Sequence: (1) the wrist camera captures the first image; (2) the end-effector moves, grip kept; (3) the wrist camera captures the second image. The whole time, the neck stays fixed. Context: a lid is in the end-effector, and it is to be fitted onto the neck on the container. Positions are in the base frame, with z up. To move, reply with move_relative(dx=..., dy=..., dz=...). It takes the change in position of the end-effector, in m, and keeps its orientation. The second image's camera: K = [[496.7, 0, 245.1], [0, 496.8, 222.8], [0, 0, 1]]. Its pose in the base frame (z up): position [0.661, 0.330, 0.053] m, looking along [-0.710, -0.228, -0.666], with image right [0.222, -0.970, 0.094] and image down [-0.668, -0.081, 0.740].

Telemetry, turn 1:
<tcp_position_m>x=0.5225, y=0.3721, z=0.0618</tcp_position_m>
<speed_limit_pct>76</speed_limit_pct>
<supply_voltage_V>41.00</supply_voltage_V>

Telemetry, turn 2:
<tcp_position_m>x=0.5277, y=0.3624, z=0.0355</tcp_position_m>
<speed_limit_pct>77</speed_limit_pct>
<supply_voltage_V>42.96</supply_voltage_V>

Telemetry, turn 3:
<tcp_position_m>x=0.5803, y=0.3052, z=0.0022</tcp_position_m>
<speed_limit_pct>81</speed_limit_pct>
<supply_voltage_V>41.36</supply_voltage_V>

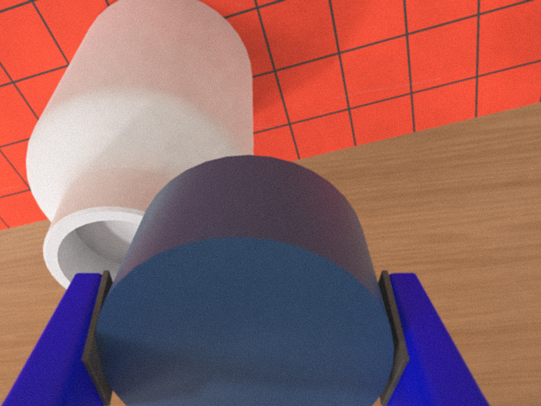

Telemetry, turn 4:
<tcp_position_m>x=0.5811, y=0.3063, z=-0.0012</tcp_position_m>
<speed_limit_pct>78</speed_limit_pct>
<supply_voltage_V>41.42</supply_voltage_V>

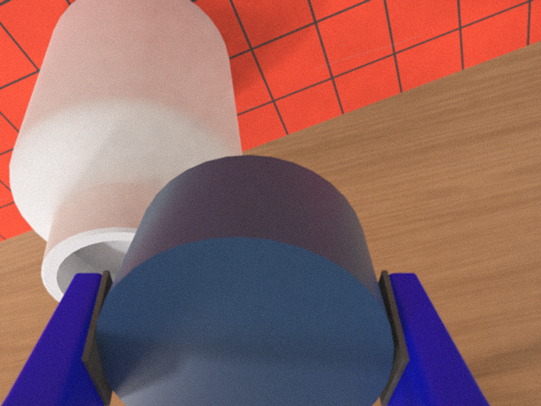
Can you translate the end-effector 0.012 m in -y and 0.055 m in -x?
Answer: move_relative(dx=-0.0550, dy=-0.0120, dz=0.0000)

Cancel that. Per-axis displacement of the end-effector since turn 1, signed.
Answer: x=0.0586, y=-0.0658, z=-0.0630

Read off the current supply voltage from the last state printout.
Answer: 41.42 V
